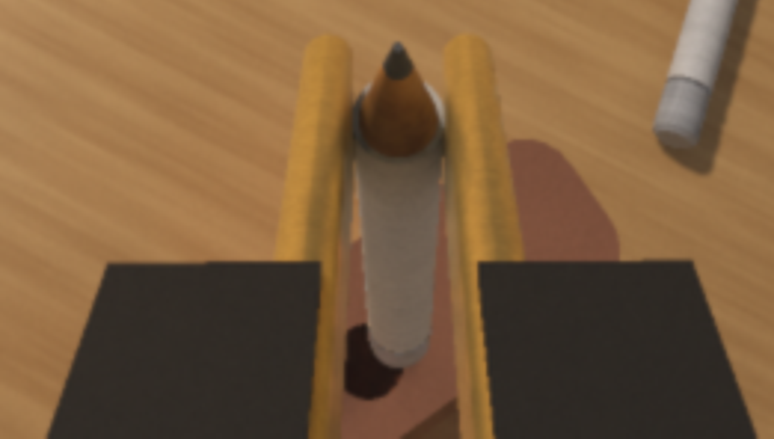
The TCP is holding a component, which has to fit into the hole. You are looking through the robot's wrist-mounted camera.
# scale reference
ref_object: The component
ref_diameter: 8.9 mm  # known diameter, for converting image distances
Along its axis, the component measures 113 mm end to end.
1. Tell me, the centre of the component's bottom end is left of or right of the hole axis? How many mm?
4.3 mm right
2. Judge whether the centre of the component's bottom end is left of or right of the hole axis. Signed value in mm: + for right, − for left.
4.3
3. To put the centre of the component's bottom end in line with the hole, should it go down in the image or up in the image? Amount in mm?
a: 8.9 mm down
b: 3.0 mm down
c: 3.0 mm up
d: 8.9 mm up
b
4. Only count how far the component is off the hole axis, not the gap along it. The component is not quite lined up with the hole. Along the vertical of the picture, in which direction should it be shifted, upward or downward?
Downward
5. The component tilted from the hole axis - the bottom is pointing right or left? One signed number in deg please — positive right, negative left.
9
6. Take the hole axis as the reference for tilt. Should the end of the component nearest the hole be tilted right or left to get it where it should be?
left
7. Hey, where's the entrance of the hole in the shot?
(368, 361)
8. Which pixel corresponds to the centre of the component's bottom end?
(399, 337)
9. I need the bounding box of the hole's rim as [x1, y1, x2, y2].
[332, 323, 404, 399]
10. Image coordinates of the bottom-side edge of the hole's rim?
(368, 400)
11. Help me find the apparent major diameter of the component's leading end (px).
49
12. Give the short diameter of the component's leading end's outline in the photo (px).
47
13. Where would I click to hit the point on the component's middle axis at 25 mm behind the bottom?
(399, 295)
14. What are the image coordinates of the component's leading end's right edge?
(423, 337)
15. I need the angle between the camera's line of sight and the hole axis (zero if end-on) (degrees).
14
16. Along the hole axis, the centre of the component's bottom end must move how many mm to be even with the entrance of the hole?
Can't tell exactly when looking along the axis: about 0 to 16 mm. A side view would settle it.
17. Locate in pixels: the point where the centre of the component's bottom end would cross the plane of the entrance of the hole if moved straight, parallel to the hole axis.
(397, 340)
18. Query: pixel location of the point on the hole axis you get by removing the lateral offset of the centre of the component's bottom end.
(370, 357)
